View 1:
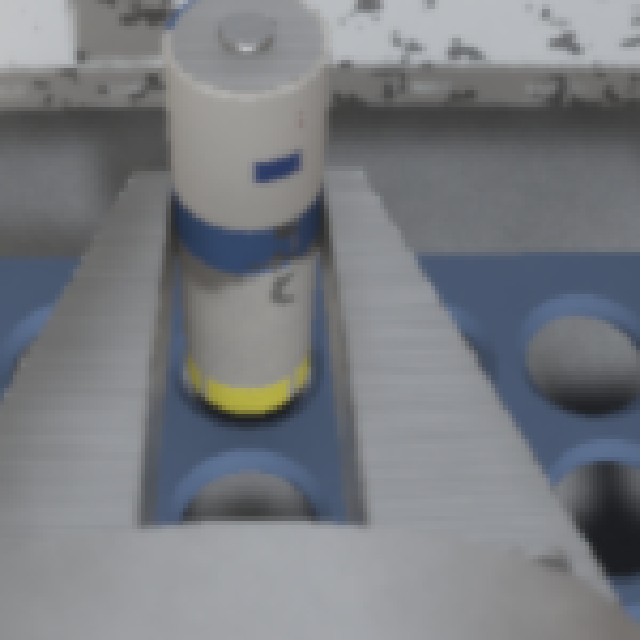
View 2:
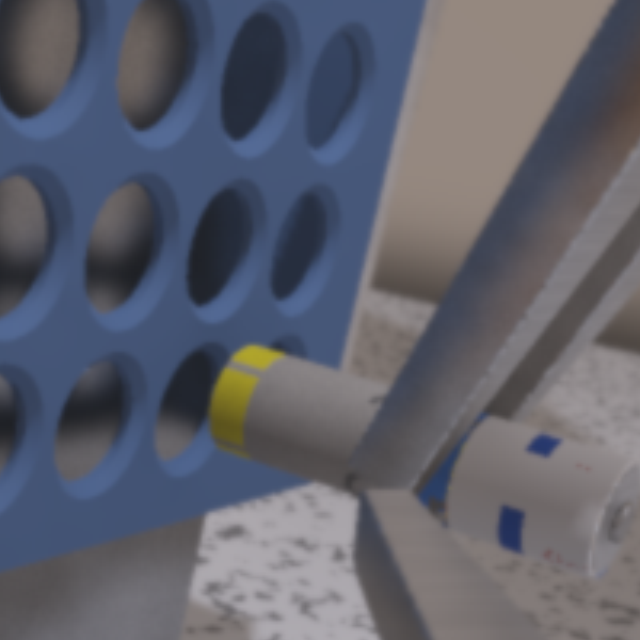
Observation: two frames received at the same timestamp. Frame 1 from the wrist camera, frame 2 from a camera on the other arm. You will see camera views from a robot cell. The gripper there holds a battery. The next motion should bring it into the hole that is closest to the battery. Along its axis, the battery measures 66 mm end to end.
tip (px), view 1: [248, 360]
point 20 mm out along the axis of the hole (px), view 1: [246, 288]
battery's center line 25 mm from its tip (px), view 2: [370, 440]
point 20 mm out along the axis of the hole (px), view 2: [295, 443]
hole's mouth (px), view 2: [195, 410]
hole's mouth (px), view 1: [247, 362]
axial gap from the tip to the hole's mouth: 8 mm
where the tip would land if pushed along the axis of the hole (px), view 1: [248, 386]
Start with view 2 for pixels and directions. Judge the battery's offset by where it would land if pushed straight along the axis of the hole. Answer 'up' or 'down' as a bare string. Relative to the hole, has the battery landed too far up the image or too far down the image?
up
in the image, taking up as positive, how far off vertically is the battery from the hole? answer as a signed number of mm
+4 mm
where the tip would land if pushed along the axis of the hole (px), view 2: [200, 385]
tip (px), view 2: [238, 397]
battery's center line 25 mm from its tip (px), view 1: [247, 260]
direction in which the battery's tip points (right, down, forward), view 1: [0.00, 0.63, 0.78]
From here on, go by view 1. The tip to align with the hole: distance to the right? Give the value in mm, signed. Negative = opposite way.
0
